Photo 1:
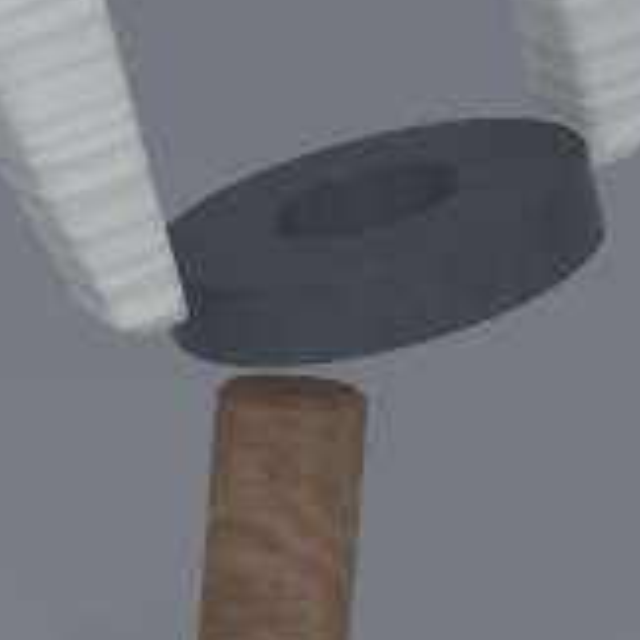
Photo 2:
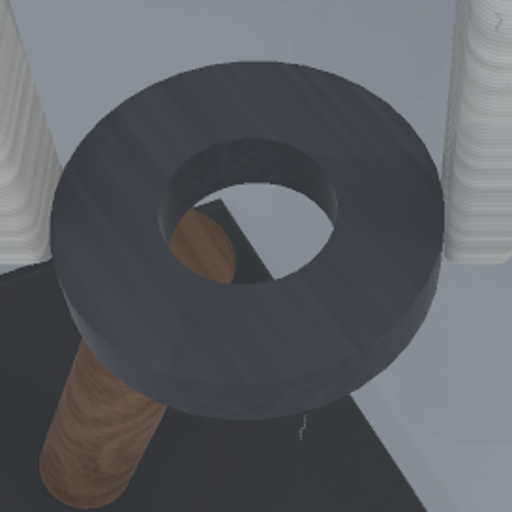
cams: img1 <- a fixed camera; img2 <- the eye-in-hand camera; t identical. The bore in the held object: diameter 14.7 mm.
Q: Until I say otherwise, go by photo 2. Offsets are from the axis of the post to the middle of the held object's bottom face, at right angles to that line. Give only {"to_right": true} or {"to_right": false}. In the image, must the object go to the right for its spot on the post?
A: {"to_right": false}

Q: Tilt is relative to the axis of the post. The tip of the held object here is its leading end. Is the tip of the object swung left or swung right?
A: It's swung right.

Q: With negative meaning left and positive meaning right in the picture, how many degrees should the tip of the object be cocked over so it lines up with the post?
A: -18.9°

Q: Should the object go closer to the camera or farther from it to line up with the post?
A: Farther

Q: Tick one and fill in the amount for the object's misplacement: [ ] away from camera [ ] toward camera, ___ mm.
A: Toward camera, 3 mm

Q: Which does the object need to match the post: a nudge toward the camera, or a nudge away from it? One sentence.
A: It needs a nudge away from the camera.

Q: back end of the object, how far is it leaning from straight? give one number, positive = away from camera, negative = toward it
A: -7.7°

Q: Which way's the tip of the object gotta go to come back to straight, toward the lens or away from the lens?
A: Toward

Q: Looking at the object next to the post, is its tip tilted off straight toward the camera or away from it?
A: Its tip is tilted off away from the camera.
